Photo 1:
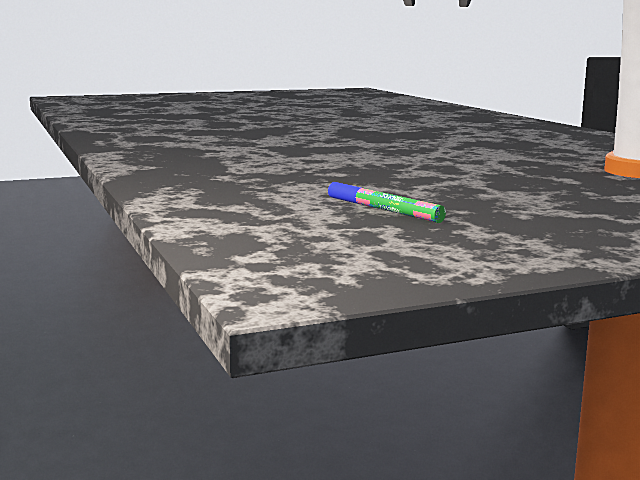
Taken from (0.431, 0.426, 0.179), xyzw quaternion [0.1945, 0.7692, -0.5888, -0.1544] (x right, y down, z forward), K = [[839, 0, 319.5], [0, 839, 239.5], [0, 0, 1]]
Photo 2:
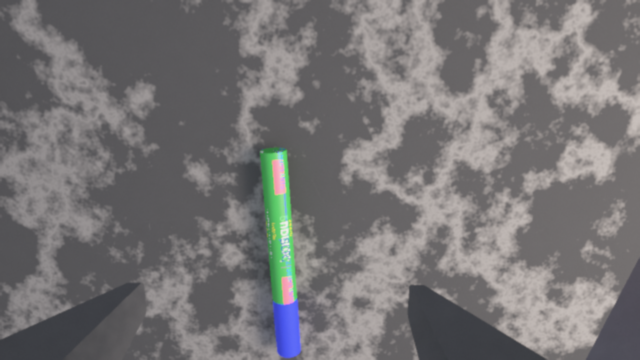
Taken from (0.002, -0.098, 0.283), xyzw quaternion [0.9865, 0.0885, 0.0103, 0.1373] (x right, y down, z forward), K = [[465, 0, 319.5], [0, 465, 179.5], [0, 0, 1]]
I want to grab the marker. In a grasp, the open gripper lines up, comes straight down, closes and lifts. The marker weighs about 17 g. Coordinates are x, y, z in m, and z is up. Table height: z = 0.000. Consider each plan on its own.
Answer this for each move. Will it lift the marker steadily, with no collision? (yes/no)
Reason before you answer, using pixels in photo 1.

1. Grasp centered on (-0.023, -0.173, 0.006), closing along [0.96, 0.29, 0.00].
Open fingertips: (418, 218) and (458, 207)
Their height above the table: 0.006 m
Way in: clear.
The fingers overlap it by 0.010 m from their tips.
Width at the pads: 0.015 m
Once gripped, the pads press on it head-on.
Weight: about 17 g
Center of mass: (383, 201), 0.061 m horizontally from the middle of where it's gripped
The pads can hold that.
Answer: yes

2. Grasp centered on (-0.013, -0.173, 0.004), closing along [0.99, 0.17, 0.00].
Open fingertips: (405, 221) and (452, 211)
Their height above the table: 0.004 m
Way in: clear.
The fingers overlap it by 0.012 m from their tips.
Width at the pads: 0.016 m
Once gripped, the pads press on it head-on.
Weight: about 17 g
Center of mass: (383, 201), 0.058 m horizontally from the middle of where it's gripped
The pads can hold that.
Answer: yes

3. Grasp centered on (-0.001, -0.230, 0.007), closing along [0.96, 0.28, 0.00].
Open fingertips: (361, 207) and (404, 198)
Their height above the table: 0.007 m
Way in: clear.
The fingers overlap it by 0.009 m from their tips.
Width at the pads: 0.015 m
Once gripped, the pads press on it head-on.
Weight: about 17 g
Center of mass: (383, 201), 0.000 m horizontally from the middle of where it's gripped
The pads can hold that.
Answer: yes

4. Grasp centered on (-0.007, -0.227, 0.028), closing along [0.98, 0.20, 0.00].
Open fingertips: (367, 184) and (413, 176)
Their height above the table: 0.028 m
Way in: clear.
Between the pads: nothing. They close 0.012 m short of it.
Answer: no

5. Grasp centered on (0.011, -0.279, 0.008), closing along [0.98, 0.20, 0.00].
Open fingertips: (323, 196) and (368, 189)
Their height above the table: 0.008 m
Way in: clear.
The fingers overlap it by 0.008 m from their tips.
Width at the pads: 0.015 m
Once gripped, the pads press on it head-on.
Weight: about 17 g
Center of mass: (383, 201), 0.051 m horizontally from the middle of where it's gripped
The pads can hold that.
Answer: yes
